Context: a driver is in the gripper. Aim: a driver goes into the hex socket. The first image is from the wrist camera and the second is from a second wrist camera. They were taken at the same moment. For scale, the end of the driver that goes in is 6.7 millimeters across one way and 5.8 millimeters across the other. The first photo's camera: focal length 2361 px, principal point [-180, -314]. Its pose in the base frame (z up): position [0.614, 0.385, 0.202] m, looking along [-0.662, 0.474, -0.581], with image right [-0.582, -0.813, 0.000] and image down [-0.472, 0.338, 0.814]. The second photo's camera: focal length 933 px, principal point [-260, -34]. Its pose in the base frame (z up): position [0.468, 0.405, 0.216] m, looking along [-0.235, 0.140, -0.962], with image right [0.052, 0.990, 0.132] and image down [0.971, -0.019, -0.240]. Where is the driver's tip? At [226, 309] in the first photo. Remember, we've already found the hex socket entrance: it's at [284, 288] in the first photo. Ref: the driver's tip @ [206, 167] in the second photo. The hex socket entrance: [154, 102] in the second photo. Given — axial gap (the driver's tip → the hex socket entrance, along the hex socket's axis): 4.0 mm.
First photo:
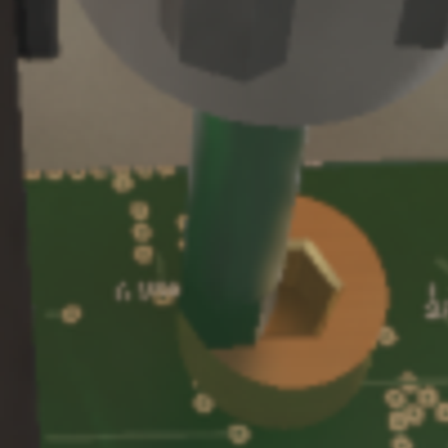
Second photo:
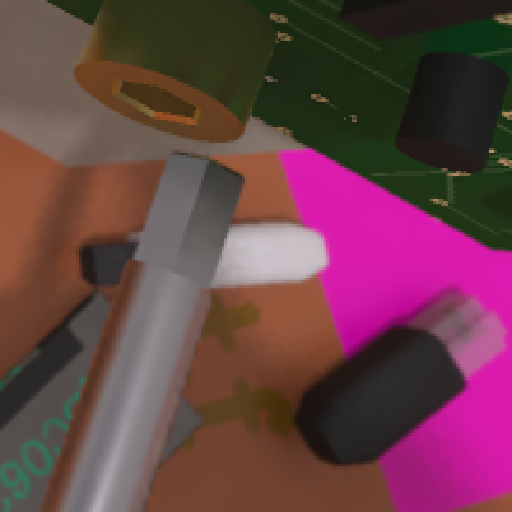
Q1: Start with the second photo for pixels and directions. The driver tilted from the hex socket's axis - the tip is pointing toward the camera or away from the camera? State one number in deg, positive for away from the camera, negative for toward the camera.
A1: 0

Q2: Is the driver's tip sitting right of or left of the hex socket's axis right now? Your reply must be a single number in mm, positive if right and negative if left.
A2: 5.5

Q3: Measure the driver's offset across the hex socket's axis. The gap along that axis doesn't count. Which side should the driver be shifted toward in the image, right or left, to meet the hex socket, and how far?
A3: Left, 5.5 mm
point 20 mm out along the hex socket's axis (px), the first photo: [310, 173]
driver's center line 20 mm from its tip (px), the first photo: [240, 198]
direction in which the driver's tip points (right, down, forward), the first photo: [0.10, 0.56, 0.82]
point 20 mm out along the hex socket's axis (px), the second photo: [70, 314]
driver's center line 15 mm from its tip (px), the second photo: [149, 338]
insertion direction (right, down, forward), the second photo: [0.47, -0.84, 0.27]
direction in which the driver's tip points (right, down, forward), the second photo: [0.45, -0.85, 0.29]
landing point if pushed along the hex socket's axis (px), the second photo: [222, 125]
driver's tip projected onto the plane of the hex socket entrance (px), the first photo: [222, 329]

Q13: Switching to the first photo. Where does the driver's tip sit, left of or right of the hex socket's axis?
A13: left
